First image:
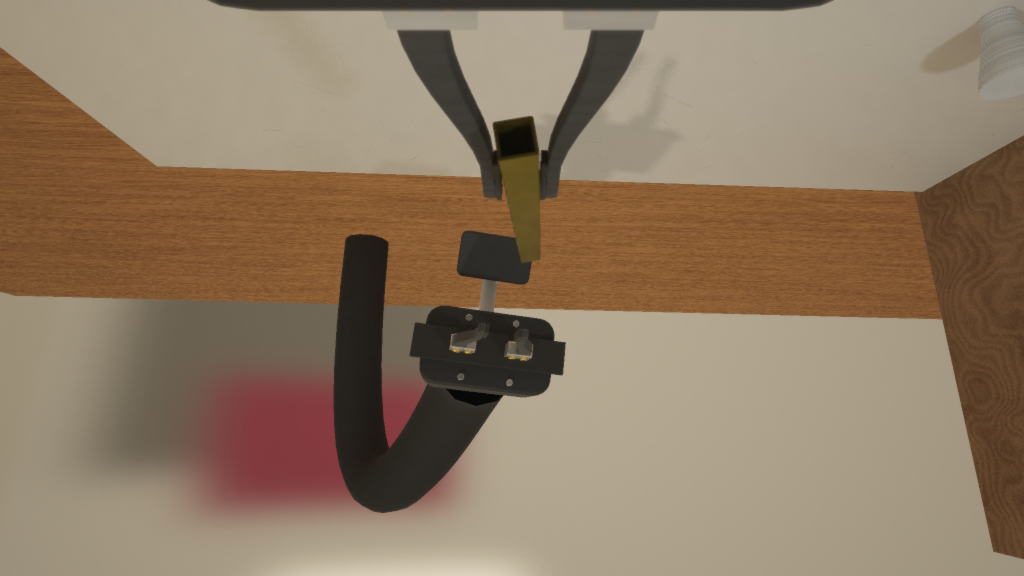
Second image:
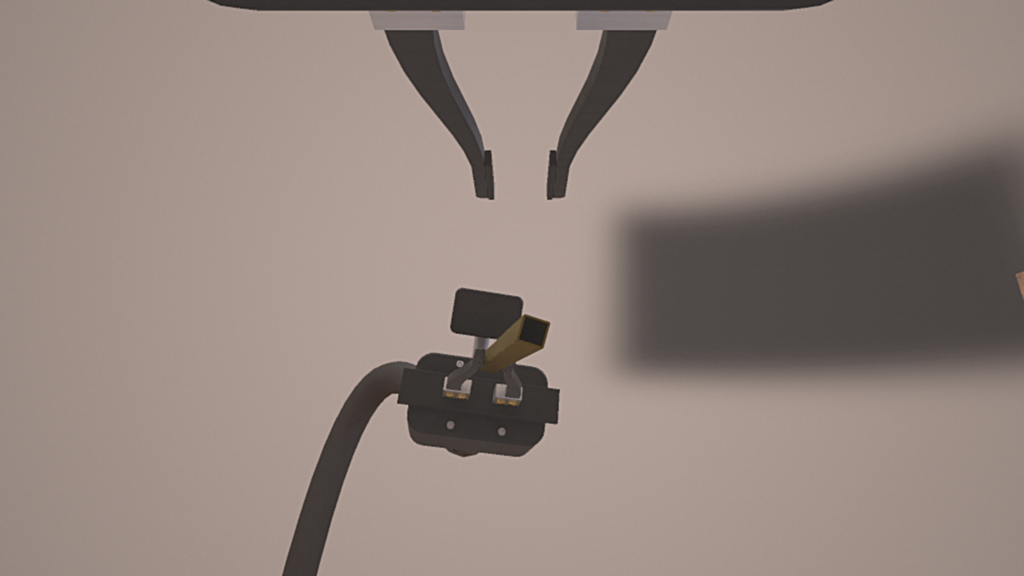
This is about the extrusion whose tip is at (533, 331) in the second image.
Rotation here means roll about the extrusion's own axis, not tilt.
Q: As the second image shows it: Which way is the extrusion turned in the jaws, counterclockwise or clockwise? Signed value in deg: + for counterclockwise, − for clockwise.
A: -9

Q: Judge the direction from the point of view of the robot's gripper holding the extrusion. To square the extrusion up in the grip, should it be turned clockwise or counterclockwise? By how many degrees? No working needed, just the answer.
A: 9 deg clockwise

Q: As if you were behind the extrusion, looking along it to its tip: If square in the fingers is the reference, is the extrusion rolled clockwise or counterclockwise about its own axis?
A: Counterclockwise

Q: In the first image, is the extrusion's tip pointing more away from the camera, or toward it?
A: Away

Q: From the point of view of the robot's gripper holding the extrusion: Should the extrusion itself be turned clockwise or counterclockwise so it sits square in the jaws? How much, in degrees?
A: 9 deg clockwise
